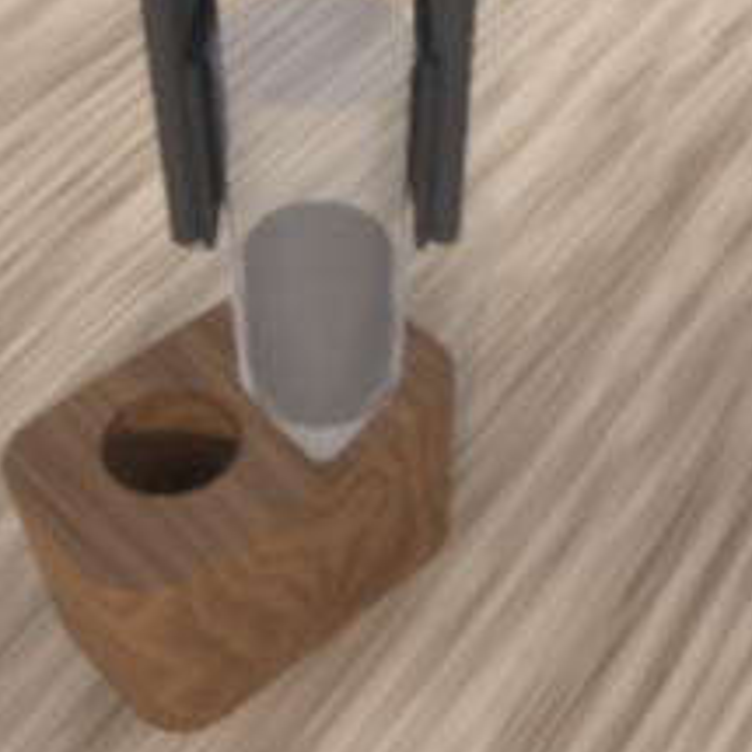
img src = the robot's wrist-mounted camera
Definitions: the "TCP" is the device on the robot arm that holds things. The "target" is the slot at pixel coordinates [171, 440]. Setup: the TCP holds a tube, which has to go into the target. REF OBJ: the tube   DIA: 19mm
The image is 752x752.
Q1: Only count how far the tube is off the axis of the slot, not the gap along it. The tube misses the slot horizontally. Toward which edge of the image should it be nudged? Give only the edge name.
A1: left
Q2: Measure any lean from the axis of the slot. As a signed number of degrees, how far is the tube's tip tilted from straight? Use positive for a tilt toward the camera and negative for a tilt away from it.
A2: -7°
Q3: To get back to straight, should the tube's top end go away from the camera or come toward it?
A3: Away
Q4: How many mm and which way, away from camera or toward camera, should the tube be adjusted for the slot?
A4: 20 mm away from the camera.
